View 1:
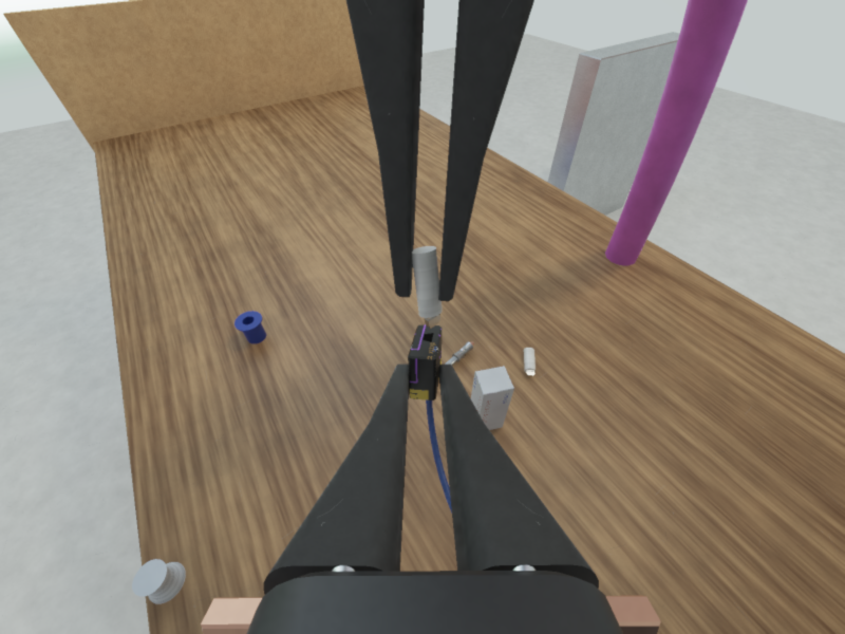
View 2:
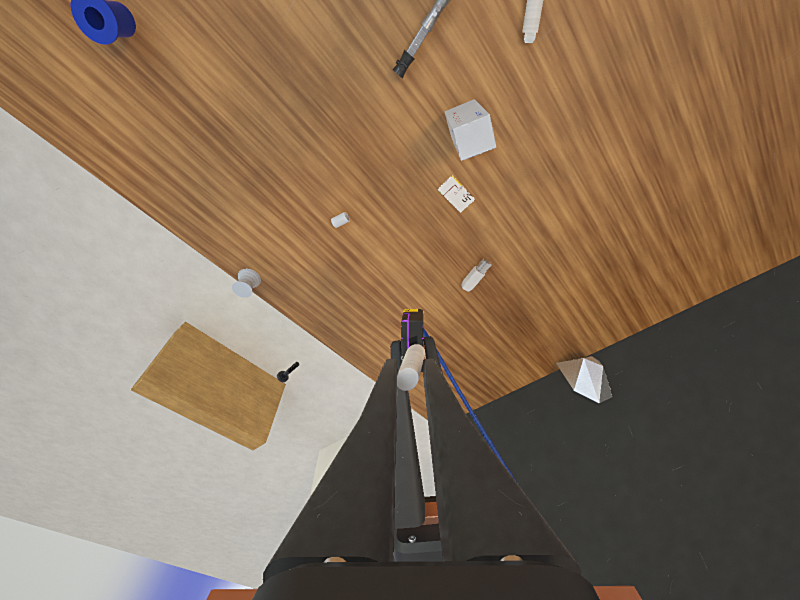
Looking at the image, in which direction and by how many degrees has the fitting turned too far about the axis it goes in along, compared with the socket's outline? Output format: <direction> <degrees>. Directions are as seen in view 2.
clockwise 31.7
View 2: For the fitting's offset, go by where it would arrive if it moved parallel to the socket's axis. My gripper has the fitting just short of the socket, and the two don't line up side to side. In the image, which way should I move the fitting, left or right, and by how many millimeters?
Left, 2 mm
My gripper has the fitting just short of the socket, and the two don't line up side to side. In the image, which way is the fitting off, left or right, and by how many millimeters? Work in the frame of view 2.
Right, 2 mm
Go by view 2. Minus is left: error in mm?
2 mm
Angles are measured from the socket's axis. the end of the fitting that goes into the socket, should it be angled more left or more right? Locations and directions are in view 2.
left
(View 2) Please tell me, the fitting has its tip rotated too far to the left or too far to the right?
Too far to the right.
